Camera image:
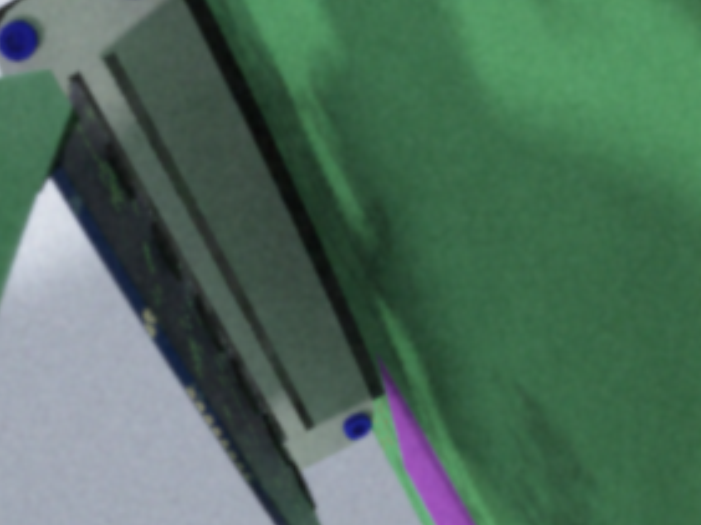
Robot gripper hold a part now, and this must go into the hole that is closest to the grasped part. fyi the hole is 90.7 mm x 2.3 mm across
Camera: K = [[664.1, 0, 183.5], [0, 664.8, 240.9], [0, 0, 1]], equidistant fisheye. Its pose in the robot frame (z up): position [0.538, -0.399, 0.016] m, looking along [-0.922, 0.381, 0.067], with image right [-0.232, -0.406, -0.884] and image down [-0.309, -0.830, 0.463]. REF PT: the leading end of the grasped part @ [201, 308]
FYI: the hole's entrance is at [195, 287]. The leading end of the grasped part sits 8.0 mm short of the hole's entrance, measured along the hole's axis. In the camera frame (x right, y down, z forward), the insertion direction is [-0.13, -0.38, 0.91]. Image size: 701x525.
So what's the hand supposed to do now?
It's lined up and straight, so slide it straight in.
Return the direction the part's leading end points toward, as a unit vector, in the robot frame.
[-0.69, 0.72, 0.00]
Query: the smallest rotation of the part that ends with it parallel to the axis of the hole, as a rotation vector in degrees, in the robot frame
[0, 0, 0]
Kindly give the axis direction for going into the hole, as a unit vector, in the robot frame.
[-0.69, 0.72, 0.00]
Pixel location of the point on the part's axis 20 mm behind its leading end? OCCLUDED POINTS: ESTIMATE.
[221, 370]
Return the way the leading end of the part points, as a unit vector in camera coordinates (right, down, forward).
[-0.13, -0.39, 0.91]
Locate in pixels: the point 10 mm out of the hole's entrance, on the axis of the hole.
[203, 313]
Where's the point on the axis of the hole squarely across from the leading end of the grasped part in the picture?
[201, 307]
